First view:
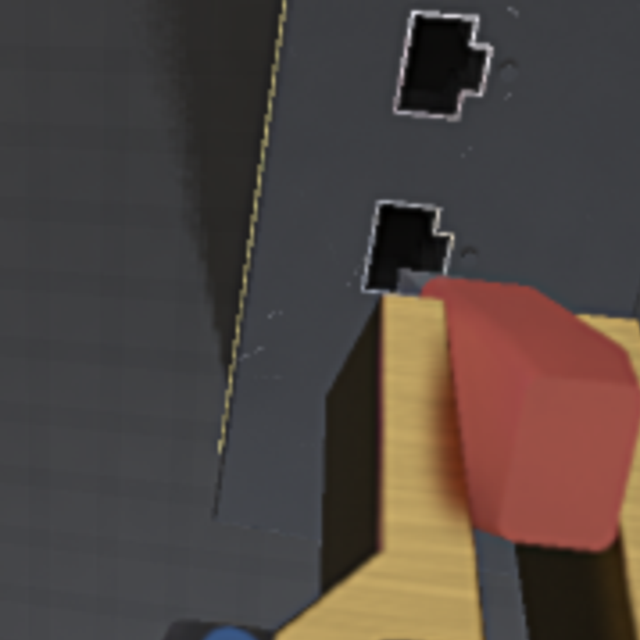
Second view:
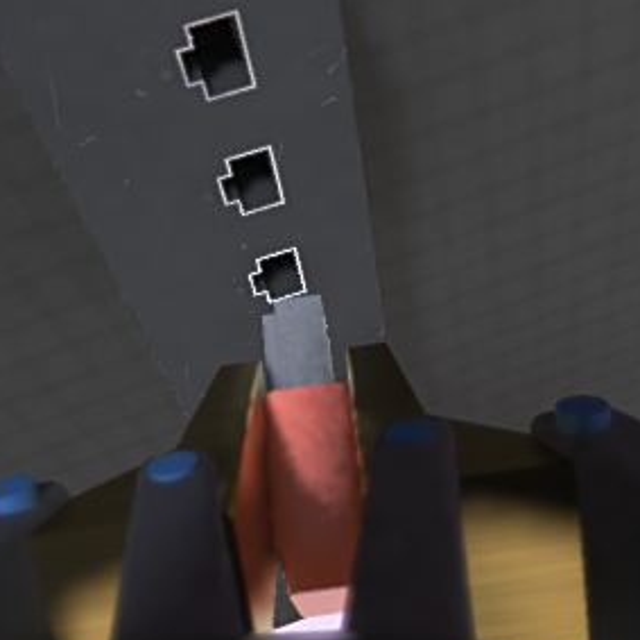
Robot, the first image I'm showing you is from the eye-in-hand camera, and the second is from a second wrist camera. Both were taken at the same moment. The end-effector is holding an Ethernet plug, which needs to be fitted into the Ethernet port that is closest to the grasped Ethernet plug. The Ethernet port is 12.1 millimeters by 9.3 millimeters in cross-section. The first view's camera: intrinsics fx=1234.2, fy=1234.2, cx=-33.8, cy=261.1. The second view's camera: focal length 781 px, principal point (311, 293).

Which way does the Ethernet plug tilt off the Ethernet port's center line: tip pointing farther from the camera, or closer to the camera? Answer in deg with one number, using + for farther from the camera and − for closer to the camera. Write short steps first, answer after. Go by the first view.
Tip at (420, 324)
30 mm back along its center line: (523, 420)
If it were straight, that would be at (446, 455)
The difference has a component of 21.3 px closer to the camera
At about 10.6 px/mm, that's 21.3 / 10.6 = 2.0 mm
Its rear end leans asin(2.0 / 30) = 4° that way, so its tip points farther from the camera
So: 4
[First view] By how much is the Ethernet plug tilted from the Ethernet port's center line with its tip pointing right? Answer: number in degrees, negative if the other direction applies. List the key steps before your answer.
Tip at (420, 324)
30 mm back along its center line: (523, 420)
If it were straight, that would be at (446, 455)
The difference has a component of 82.8 px right
At about 12.59 px/mm, that's 82.8 / 12.59 = 6.6 mm
Its rear end leans asin(6.6 / 30) = 13° that way, so its tip points left
So: -13
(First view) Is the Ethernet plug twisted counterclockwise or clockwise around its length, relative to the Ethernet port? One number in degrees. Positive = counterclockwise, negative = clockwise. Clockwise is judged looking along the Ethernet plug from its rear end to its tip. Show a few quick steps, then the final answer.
Across its tip, its midline runs from (411, 375) to (430, 272)
Matched to the Ethernet port, that would run from (412, 375) to (429, 272)
So it's rolled about 1° clockwise
So: -1
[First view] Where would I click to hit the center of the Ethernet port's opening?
(400, 249)
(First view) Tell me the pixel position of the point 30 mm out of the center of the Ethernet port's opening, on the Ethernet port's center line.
(416, 338)
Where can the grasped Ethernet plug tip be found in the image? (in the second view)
(301, 317)
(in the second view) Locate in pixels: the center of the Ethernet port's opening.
(255, 181)
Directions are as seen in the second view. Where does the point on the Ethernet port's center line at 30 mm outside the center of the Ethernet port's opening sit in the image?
(300, 308)
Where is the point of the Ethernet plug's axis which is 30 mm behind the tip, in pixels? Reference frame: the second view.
(324, 520)
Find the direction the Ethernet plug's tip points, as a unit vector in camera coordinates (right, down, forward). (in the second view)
[-0.10, -0.83, 0.55]
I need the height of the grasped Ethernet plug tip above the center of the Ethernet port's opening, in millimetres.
30.2 mm
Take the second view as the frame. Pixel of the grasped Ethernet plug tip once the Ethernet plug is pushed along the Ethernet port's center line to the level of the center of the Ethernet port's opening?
(257, 189)
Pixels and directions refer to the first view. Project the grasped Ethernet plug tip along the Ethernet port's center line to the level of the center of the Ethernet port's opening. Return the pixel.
(403, 236)
